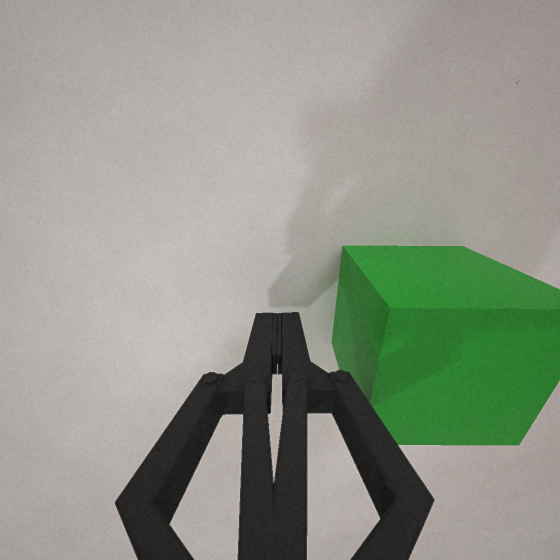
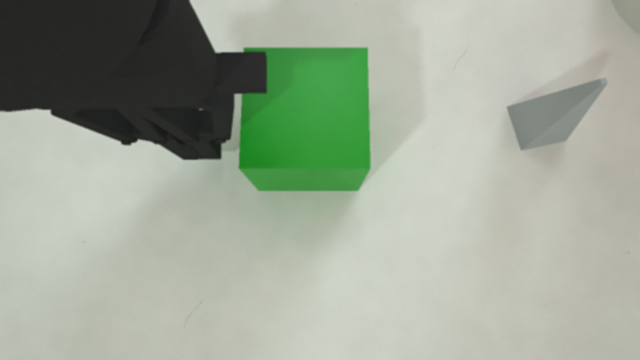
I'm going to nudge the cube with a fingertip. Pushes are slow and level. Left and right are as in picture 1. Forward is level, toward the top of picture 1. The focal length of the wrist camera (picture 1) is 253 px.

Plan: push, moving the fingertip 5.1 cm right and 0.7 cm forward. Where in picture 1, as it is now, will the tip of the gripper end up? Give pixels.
[379, 310]

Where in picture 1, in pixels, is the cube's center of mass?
[418, 332]

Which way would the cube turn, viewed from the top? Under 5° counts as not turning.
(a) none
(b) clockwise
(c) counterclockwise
a

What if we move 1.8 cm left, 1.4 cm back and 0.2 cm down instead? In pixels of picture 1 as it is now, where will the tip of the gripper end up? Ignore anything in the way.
[244, 340]
